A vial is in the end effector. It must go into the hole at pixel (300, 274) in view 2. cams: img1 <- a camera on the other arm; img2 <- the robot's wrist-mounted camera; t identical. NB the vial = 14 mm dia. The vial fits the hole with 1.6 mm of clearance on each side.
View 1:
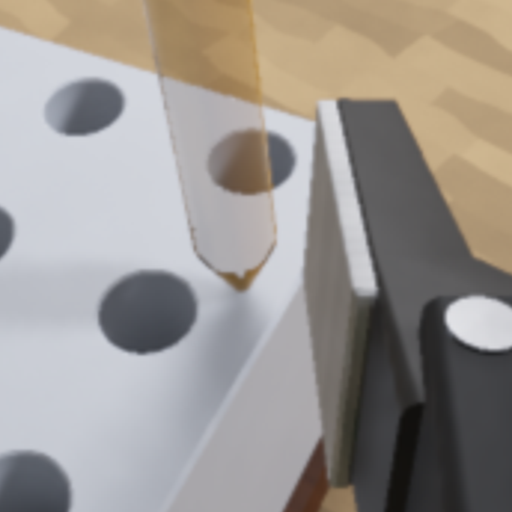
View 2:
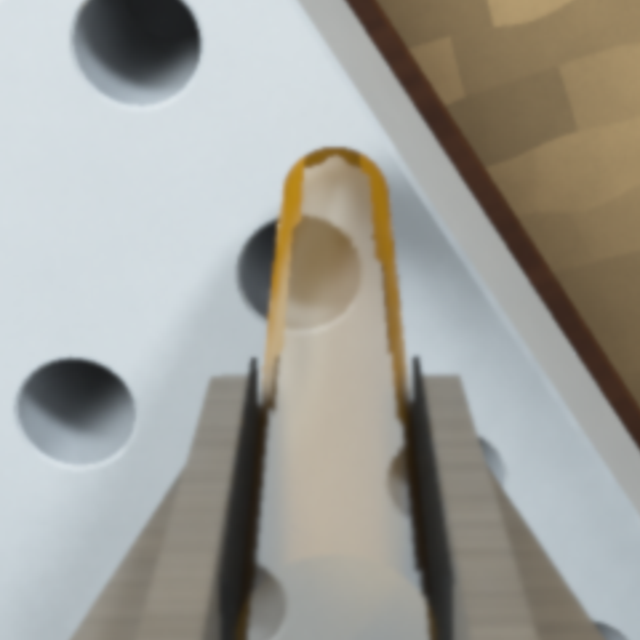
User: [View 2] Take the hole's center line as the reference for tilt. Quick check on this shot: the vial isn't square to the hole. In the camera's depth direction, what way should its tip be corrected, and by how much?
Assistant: Away from the camera, 2°
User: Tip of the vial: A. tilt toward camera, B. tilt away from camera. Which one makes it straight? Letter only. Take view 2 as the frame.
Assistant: B
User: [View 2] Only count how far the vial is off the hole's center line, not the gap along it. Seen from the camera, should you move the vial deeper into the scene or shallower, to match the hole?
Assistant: Deeper
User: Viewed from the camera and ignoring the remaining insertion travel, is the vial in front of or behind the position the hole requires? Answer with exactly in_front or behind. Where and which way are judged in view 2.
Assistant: in_front
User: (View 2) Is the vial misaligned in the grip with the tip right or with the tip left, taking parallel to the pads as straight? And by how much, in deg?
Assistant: 0°
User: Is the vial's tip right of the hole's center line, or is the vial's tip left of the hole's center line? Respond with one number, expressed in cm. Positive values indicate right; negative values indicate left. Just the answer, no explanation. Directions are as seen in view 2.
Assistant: 0.44
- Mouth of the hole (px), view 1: [146, 310]
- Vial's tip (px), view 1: [241, 284]
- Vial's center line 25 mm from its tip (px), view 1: [226, 188]
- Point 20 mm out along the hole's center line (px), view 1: [130, 236]
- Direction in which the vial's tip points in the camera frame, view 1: [0.12, 0.70, 0.71]
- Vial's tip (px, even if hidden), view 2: [335, 168]
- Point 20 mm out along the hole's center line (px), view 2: [297, 327]
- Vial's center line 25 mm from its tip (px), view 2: [335, 231]
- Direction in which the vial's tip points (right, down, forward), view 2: [-0.01, -0.36, 0.93]
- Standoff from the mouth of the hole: 0.18 cm
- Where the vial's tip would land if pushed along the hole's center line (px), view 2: [335, 164]
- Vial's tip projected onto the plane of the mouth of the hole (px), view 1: [242, 290]
